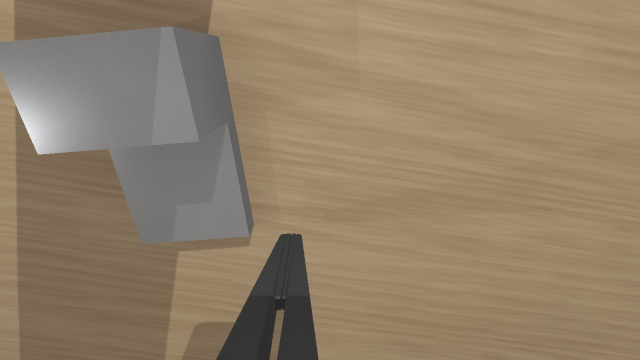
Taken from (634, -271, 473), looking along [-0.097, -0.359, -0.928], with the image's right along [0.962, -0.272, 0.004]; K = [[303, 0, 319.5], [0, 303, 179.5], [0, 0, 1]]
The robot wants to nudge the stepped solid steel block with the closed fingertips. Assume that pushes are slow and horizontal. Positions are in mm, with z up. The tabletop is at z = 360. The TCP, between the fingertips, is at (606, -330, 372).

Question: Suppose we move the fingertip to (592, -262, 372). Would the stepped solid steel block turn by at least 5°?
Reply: Yes

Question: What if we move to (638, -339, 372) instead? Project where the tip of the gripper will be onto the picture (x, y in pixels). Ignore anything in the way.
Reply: (376, 238)

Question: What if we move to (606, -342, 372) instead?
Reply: (300, 263)

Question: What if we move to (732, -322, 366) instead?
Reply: (621, 127)
